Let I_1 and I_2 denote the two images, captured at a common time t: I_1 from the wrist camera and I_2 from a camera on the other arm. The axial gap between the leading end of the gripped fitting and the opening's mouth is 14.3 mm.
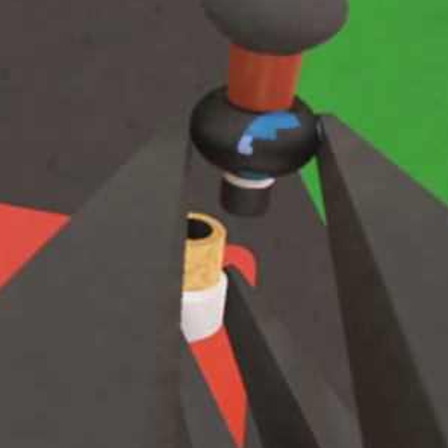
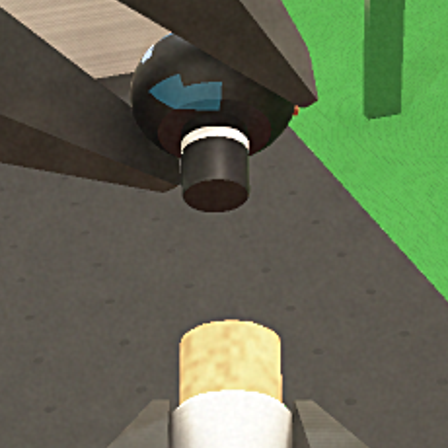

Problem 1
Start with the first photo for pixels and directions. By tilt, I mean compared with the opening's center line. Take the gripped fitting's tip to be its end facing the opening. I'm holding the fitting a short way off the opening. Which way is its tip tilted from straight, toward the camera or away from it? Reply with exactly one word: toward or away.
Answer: away
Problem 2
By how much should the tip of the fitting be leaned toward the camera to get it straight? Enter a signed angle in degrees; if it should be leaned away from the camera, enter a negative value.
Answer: 2°
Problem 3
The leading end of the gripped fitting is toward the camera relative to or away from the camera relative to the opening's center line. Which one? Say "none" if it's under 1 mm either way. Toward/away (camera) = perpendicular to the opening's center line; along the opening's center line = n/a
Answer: toward
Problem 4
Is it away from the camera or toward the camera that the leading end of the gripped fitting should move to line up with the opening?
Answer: away
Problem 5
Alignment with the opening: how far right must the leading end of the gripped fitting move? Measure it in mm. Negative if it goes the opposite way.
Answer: -10
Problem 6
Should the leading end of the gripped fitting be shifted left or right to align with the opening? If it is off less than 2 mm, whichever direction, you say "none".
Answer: left
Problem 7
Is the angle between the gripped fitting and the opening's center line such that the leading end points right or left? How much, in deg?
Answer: left, 1°
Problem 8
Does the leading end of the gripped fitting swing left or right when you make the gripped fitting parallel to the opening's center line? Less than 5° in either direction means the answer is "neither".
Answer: neither
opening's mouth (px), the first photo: x=190, y=228
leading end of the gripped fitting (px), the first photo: x=243, y=205
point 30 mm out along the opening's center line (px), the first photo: x=203, y=98
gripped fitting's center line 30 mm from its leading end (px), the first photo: x=265, y=58
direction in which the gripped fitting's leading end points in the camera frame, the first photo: [-0.12, 0.90, 0.42]
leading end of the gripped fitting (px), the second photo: x=215, y=196
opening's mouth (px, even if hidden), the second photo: x=230, y=341
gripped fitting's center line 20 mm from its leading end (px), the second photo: x=213, y=73
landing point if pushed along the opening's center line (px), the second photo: x=216, y=287
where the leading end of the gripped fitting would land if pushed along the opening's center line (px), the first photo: x=235, y=269
